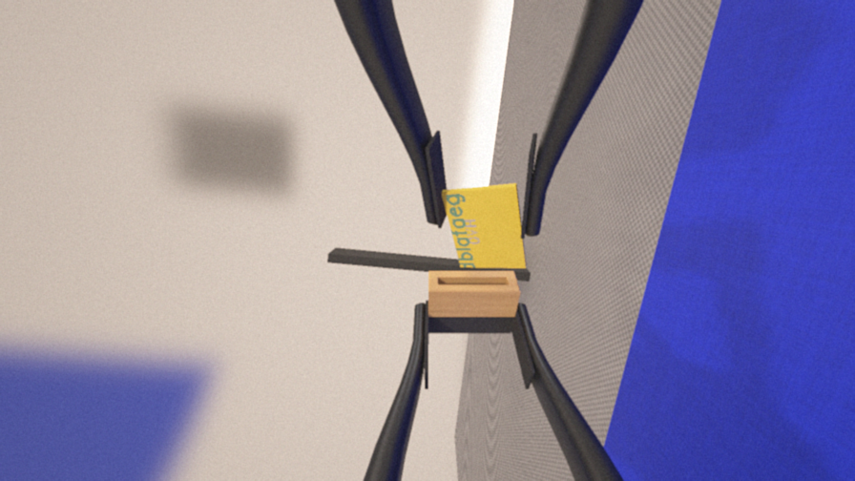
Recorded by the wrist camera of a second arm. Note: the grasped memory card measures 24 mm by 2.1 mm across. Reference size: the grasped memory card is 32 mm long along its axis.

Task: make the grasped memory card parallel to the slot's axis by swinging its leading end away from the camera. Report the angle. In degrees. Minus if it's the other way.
1
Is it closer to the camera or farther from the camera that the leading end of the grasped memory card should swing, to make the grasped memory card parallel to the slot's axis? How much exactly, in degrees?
Farther, 1 degree
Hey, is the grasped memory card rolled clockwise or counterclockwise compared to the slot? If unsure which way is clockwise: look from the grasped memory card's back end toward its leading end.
Clockwise
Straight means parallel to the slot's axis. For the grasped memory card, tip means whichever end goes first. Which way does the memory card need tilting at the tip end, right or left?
Left
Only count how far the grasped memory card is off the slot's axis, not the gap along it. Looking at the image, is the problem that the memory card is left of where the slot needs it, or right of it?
It's right of it.
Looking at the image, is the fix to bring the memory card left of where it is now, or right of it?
The fix is to bring it left.
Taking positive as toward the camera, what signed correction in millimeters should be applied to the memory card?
+4.2 mm
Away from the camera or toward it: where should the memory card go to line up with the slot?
Toward it
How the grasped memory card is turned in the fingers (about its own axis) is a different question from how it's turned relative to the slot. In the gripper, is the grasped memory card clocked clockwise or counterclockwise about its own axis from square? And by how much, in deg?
0 degrees
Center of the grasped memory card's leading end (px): (492, 266)
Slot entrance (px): (473, 280)
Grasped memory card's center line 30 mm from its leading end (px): (478, 193)
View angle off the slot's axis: 47 degrees
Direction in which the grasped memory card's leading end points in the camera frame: [0.25, 0.82, 0.52]
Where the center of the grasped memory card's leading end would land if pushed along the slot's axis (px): (490, 275)
